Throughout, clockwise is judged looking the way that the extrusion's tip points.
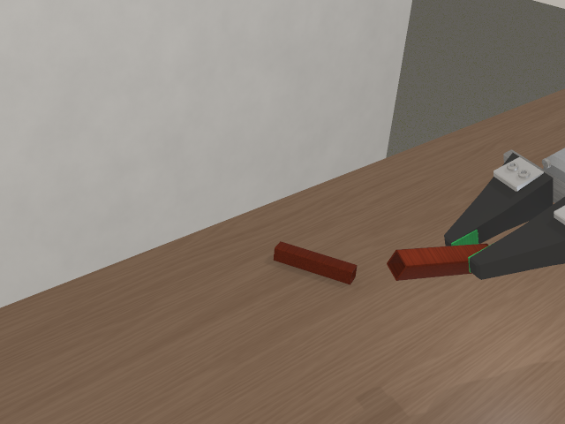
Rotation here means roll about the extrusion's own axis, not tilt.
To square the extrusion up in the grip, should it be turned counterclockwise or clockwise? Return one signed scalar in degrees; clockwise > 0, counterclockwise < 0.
18
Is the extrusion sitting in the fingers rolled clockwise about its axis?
no
